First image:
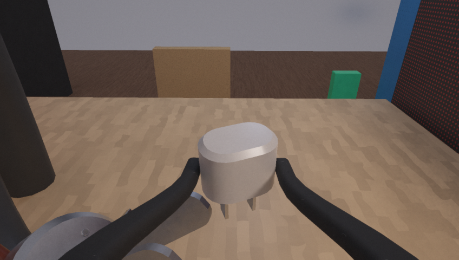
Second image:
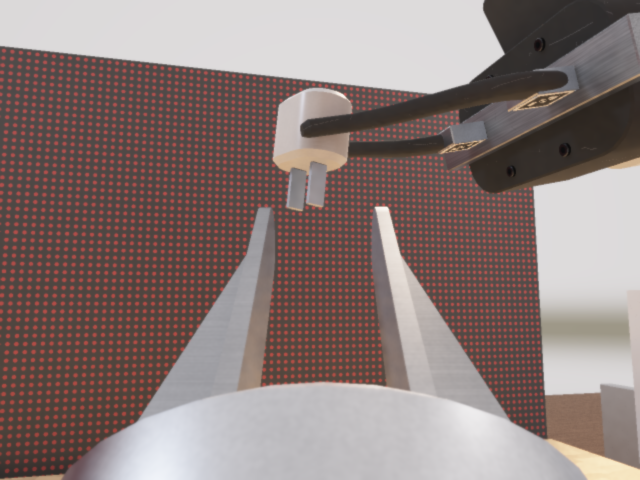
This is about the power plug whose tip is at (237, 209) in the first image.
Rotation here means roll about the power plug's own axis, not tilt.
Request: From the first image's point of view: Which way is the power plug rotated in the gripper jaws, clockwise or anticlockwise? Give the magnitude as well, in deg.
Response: Anticlockwise, 22.0 degrees
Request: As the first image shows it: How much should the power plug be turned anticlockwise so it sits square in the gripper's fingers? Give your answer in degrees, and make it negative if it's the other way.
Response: -22.0
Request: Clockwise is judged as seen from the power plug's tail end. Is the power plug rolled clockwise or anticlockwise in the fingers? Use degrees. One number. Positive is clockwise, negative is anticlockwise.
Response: -22.0
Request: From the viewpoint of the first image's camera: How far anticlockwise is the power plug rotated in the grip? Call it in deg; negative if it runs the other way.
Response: 22.0
